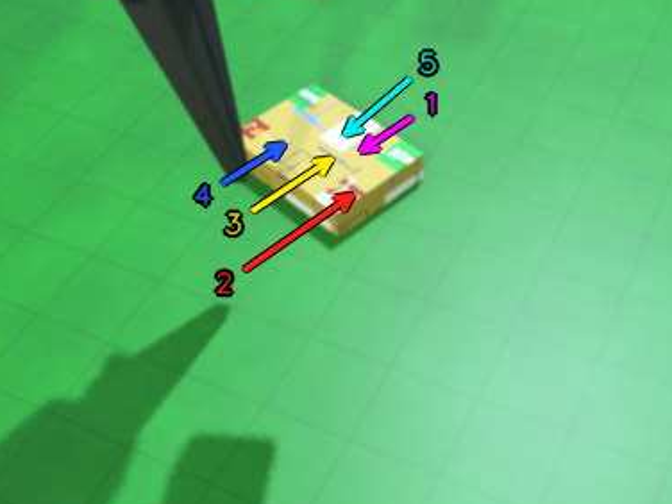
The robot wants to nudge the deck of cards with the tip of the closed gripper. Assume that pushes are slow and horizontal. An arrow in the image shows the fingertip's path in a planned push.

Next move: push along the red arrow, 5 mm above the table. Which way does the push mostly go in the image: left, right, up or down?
right

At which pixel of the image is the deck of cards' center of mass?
[325, 156]

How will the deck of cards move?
It slides, and turns counterclockwise by about 25° (seen from above).
